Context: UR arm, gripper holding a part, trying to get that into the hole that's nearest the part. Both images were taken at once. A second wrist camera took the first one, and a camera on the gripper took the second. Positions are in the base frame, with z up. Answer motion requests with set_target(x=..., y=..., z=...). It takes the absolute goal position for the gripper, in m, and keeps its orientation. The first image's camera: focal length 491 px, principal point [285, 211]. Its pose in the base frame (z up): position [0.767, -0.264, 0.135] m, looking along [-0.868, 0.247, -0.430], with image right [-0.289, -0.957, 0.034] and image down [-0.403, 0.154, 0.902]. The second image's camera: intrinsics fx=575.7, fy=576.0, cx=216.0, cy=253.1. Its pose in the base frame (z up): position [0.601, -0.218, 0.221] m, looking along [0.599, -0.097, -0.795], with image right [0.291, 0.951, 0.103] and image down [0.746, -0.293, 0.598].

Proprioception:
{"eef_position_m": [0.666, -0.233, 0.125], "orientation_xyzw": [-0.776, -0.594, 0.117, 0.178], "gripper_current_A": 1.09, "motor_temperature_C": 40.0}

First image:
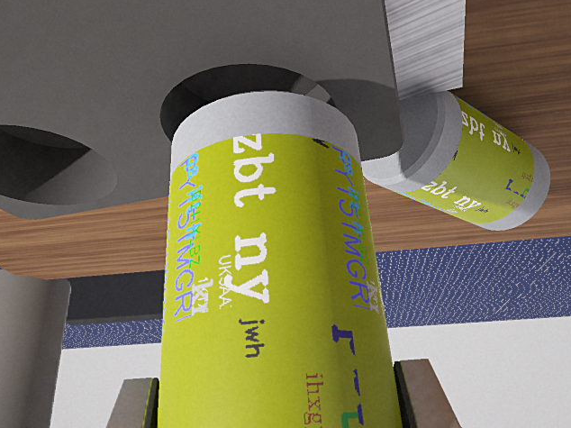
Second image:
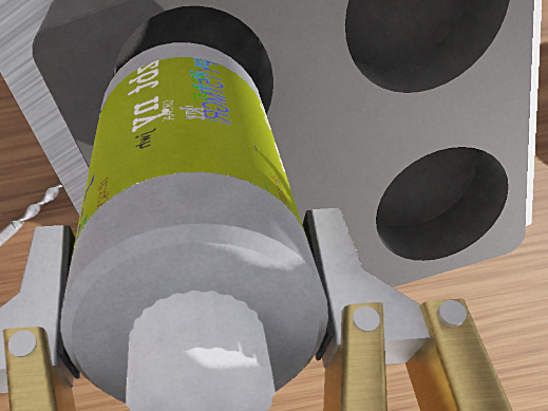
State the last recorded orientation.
[-0.776, -0.594, 0.117, 0.178]
